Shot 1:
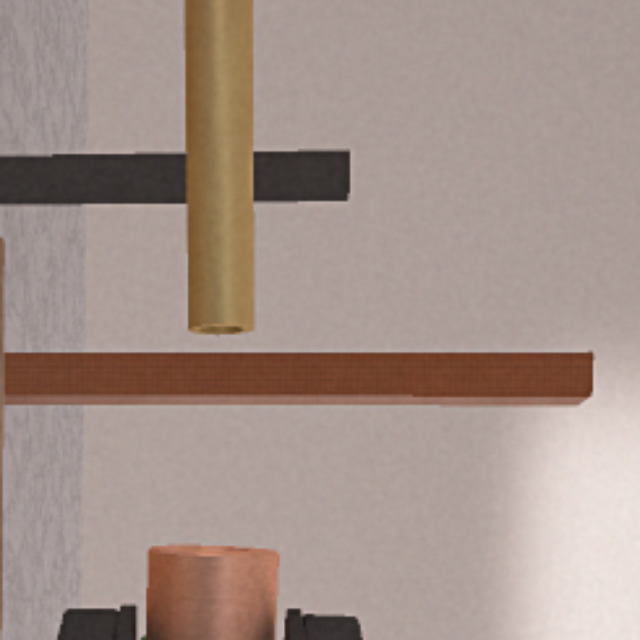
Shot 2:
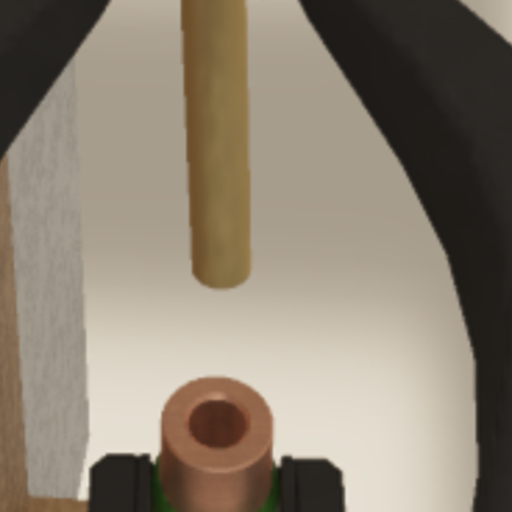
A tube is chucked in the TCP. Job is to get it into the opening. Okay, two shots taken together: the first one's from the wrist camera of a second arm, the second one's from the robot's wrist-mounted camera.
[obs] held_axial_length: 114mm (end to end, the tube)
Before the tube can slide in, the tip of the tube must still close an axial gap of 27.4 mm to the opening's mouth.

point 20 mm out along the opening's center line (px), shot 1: (219, 388)
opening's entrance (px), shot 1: (213, 549)

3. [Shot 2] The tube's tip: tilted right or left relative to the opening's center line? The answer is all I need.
right

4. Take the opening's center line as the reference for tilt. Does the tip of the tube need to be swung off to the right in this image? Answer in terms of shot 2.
No.
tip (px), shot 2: (221, 267)
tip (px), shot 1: (221, 329)
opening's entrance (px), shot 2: (217, 420)
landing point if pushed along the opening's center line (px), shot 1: (213, 548)
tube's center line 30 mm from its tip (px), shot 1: (219, 77)

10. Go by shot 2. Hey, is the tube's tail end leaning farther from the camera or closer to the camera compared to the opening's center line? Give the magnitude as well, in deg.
farther, 1°
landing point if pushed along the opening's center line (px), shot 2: (217, 408)
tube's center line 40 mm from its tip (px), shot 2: (214, 20)
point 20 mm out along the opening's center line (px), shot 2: (220, 319)

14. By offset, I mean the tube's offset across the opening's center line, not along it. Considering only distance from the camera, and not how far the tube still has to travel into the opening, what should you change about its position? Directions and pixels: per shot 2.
Move it closer to the camera

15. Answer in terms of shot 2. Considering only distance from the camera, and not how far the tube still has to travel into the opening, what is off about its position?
It is too far from the camera
